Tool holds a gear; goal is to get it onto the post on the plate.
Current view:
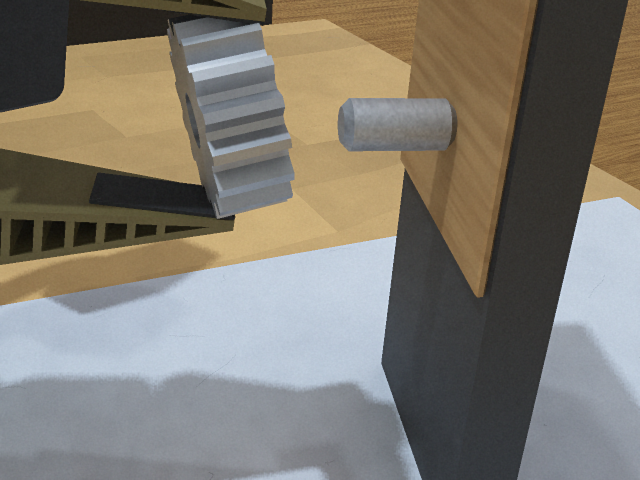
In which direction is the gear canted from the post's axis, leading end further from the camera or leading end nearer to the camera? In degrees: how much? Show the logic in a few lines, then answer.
If it were straight, the gear would be seen about 84° from end-on
It's seen about 80° from end-on
Its back end leans 84 - 80 = 4° nearer to the camera, so its leading end points further from the camera
=> 4° further

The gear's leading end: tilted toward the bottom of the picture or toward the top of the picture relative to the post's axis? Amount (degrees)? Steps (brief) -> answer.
Leading end at (264, 104)
10 mm back along its center line: (223, 113)
If it were straight, that would be at (222, 104)
The difference has a component of 9.4 px toward the bottom of the picture
At about 4.29 px/mm, that's 9.4 / 4.29 = 2.2 mm
Its back end leans asin(2.2 / 10) = 13° that way, so its leading end points toward the top of the picture
=> 13° up

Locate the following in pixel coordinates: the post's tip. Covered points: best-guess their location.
(341, 124)

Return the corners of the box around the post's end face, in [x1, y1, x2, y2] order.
[337, 106, 344, 143]

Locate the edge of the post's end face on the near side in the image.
(344, 125)

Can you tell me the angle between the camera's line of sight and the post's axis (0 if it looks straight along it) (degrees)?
79

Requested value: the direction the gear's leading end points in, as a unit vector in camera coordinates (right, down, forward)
[0.95, -0.25, 0.20]

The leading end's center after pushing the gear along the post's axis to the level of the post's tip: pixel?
(341, 104)

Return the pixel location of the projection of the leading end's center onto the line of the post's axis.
(264, 125)
